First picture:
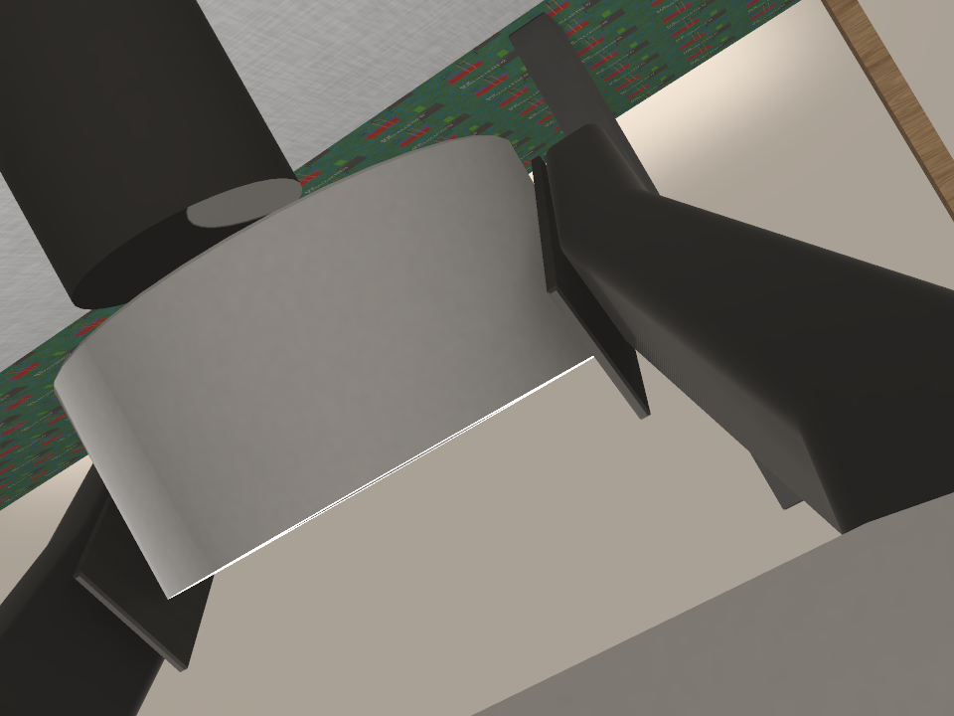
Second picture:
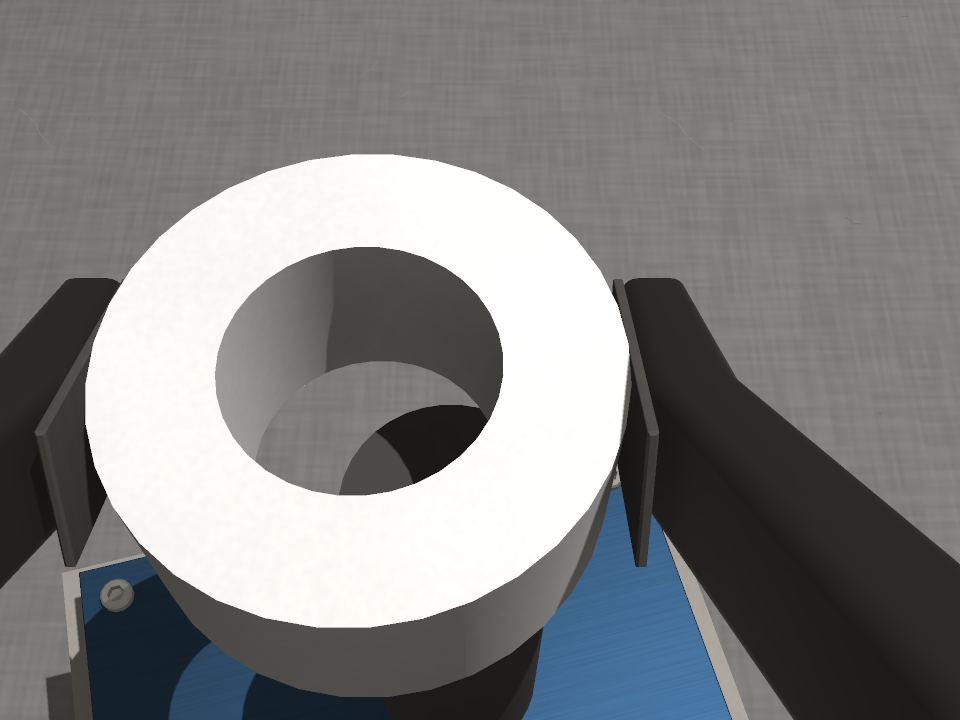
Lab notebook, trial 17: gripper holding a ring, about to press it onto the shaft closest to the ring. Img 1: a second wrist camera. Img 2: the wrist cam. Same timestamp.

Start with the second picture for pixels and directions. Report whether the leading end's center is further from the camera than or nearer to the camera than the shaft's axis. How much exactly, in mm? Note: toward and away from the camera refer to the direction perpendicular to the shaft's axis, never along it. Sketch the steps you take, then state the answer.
The second picture: leading end at (376, 466), shaft at (449, 502)
The first picture: leading end at (291, 272), shaft at (190, 245)
Let g be the gap along the axis, d the offset away from the second picture's camera, and s the offset to the right in the second picture
s ≈ -6.8 mm
In the second picture it looks 3.8 mm out along the axis: 0.4 g + 0.91 d + 0.06 s = 3.8
In the first picture it looks 6.0 mm out along the axis: 0.97 g + 0.21 d + 0.14 s = 6.0
Solving: g = 6.8 mm, d = 1.6 mm
Answer: further, 1.6 mm
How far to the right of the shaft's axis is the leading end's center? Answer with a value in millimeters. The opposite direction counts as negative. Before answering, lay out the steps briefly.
Leading end at (376, 466), shaft at (449, 502)
Gap along the axis ≈ 6.8 mm
Pushed straight on, it lands at (381, 495)
Its miss has a component of 66.9 px to the left
Scale that way ≈ 9.9 px/mm
Offset = 66.9 / 9.9 = 6.8 mm
Answer: -6.8
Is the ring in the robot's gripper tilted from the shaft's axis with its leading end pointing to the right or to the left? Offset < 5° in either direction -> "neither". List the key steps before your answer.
Leading end at (376, 466)
10 mm back along its center line: (368, 418)
If it were straight, that would be at (368, 418)
The difference has a component of 0.0 px to the left
At about 11.27 px/mm, that's 0.0 / 11.27 = 0.0 mm
Its rear end leans asin(0.0 / 10) = 0° that way
Answer: neither
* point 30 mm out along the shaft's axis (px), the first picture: (354, 539)
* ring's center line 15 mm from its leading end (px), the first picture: (375, 420)
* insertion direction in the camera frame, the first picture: [-0.50, -0.87, 0.05]
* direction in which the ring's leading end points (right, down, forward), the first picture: [-0.50, -0.87, 0.05]
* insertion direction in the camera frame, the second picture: [0.00, 0.51, 0.86]
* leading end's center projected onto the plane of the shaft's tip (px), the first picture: (254, 205)
